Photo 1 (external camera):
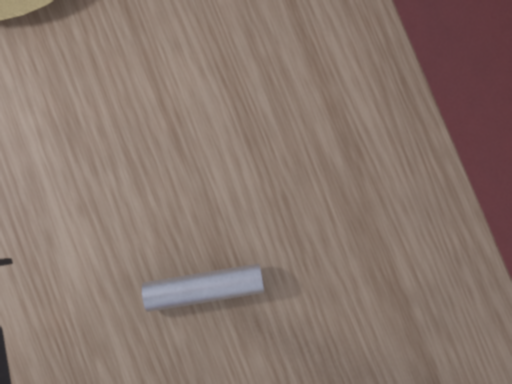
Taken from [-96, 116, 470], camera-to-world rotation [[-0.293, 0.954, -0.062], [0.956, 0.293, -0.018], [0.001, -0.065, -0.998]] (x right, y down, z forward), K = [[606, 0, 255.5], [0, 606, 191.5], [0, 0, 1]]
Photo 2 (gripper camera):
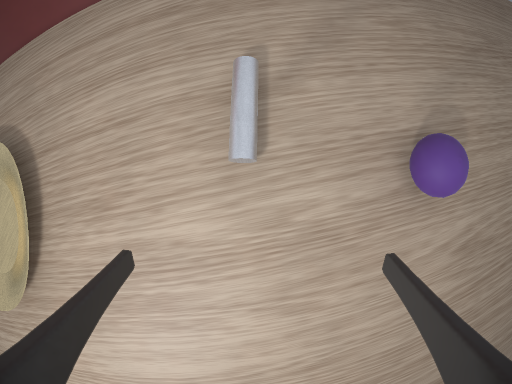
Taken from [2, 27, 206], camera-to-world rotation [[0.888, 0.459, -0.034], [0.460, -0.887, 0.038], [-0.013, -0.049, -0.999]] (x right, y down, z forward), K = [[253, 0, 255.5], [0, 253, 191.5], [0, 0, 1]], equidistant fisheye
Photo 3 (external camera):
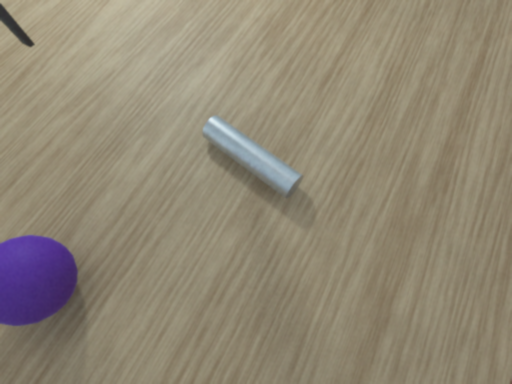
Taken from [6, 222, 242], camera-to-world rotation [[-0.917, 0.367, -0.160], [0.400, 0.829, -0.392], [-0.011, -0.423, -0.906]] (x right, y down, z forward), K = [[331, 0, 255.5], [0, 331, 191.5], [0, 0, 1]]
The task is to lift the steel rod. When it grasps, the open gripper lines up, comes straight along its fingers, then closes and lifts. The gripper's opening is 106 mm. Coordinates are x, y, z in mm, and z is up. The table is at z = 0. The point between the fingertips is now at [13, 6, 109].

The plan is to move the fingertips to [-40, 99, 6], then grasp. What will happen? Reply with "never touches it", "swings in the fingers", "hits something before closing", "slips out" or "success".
success

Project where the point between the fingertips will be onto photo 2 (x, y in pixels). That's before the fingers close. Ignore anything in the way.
[253, 104]

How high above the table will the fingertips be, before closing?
6 mm

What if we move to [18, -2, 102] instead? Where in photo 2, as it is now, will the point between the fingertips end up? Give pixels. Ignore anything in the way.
[260, 281]

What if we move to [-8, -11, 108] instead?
[193, 275]

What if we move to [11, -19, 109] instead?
[225, 312]

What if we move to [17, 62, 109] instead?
[330, 143]
